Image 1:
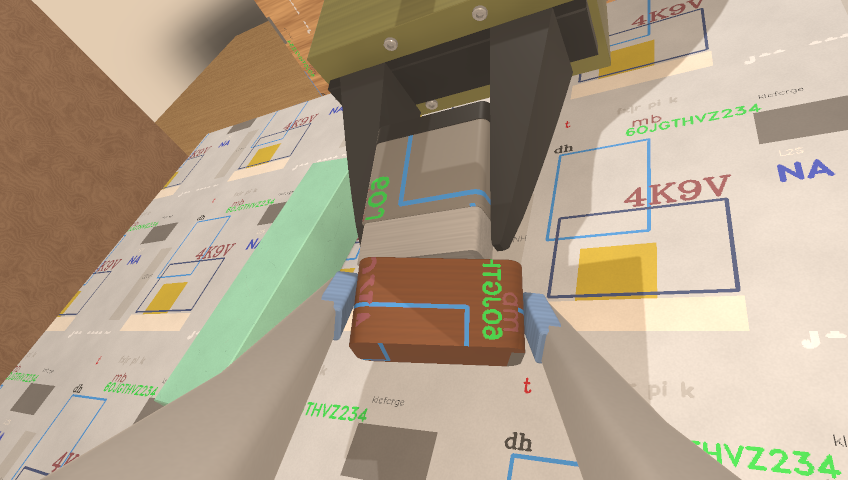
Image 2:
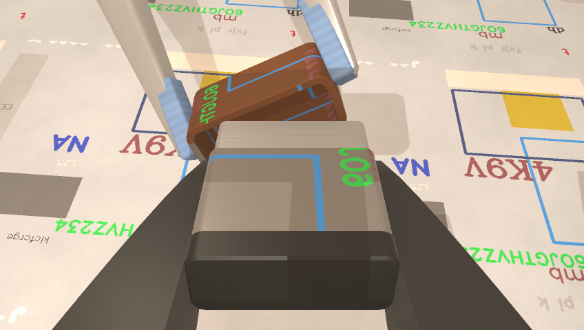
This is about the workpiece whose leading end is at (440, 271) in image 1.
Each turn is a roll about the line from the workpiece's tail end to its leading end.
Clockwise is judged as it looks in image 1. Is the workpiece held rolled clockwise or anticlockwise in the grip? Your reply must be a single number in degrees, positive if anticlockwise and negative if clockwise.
+7
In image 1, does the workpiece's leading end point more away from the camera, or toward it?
away
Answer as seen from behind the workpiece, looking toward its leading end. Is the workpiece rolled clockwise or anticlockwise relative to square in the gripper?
anticlockwise
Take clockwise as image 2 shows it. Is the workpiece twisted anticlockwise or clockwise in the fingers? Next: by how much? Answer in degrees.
7 degrees clockwise
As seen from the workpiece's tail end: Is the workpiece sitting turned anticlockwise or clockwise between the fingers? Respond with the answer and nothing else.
anticlockwise
